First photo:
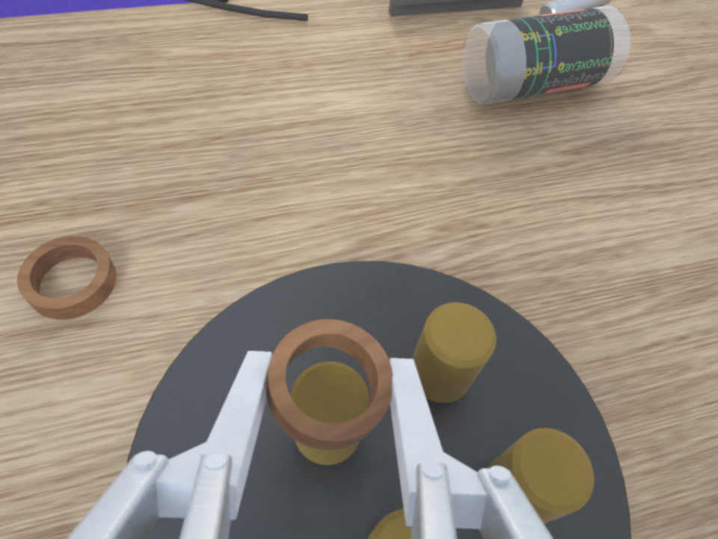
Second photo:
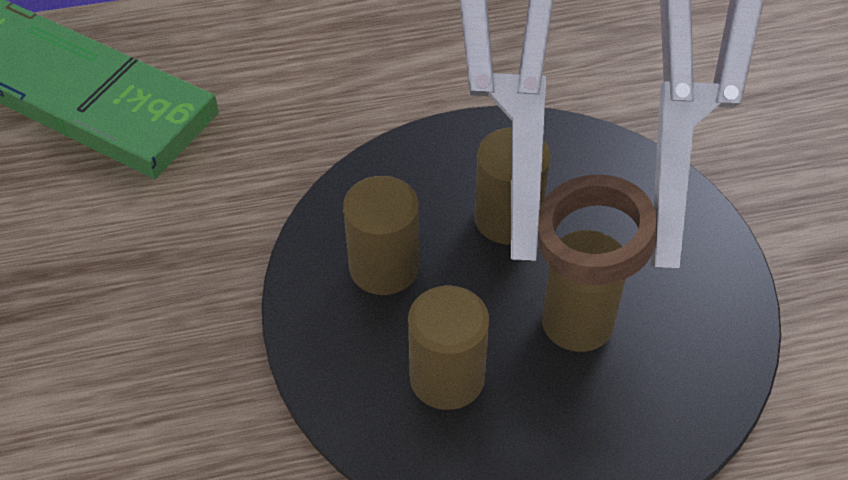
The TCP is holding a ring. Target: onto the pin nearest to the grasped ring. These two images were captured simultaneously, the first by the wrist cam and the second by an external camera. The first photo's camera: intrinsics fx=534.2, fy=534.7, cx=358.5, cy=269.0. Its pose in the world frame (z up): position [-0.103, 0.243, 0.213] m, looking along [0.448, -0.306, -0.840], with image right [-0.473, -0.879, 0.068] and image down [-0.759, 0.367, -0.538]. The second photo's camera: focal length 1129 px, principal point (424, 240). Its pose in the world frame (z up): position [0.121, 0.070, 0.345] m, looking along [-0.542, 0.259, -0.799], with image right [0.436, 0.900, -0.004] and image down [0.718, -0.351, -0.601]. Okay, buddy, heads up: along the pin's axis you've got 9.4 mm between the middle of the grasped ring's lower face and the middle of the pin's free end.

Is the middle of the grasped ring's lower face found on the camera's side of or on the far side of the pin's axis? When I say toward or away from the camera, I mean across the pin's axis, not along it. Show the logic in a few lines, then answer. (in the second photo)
The second photo: leading end at (596, 238), pin at (590, 257)
The first photo: leading end at (326, 388), pin at (330, 396)
Let g be the gap along the axis, d the offset away from the second photo's camera, and s the offset to the right in the second photo
s ≈ 1.0 mm
In the second photo it looks 6.4 mm out along the axis: 0.6 g + 0.8 d = 6.4
In the first photo it looks 2.4 mm out along the axis: 0.33 g - 0.93 d + 0.15 s = 2.4
Solving: g = 9.4 mm, d = 0.9 mm
=> far side
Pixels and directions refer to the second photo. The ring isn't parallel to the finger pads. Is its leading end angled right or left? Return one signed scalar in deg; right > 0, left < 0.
8
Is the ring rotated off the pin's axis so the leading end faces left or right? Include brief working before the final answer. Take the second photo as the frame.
Leading end at (596, 238)
10 mm back along its center line: (596, 219)
If it were straight, that would be at (600, 219)
The difference has a component of 4.6 px left
At about 3.2 px/mm, that's 4.6 / 3.2 = 1.4 mm
Its back end leans asin(1.4 / 10) = 8° that way, so its leading end points right
=> right
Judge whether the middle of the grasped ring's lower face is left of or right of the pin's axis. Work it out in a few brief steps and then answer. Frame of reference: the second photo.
Leading end at (596, 238), pin at (590, 257)
Gap along the axis ≈ 9.4 mm
Pushed straight on, it lands at (593, 255)
Its miss has a component of 3.1 px right
Scale that way ≈ 3.07 px/mm
Offset = 3.1 / 3.07 = 1.0 mm
=> right
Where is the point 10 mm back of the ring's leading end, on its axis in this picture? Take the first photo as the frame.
(332, 376)
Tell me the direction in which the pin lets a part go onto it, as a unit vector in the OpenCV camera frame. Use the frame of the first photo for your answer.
[-0.07, 0.54, 0.84]
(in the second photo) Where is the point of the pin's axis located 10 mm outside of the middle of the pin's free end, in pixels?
(593, 239)
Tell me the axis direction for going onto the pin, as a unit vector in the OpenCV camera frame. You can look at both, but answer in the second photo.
[0.00, 0.60, 0.80]
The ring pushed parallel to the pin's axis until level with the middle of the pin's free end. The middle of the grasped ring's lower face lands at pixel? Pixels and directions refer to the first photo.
(326, 398)
